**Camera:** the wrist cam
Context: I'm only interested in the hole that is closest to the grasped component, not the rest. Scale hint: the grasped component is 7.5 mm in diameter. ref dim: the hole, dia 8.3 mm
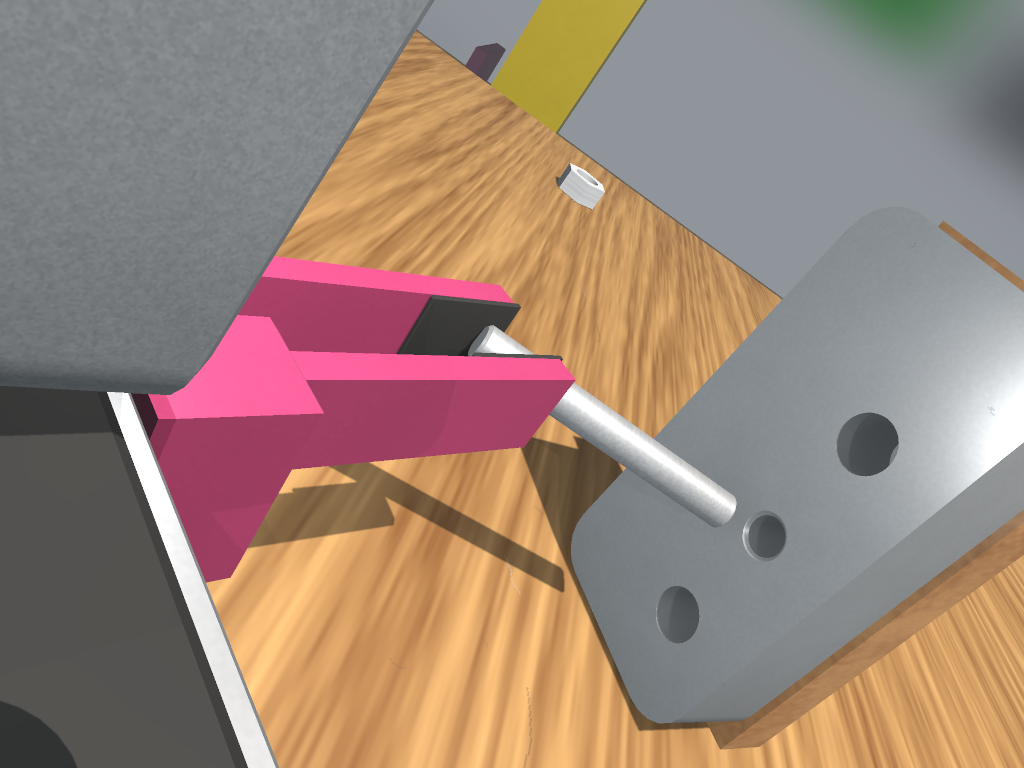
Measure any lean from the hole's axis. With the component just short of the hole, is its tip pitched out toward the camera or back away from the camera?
Out toward the camera
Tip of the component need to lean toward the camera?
No
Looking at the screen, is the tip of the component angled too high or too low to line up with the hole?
Too low
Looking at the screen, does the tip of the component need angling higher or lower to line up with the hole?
Higher
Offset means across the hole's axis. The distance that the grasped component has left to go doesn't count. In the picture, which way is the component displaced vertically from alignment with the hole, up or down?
Up
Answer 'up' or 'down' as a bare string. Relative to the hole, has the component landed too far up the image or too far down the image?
up
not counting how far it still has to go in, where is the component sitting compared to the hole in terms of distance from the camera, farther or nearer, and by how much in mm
farther, 7 mm
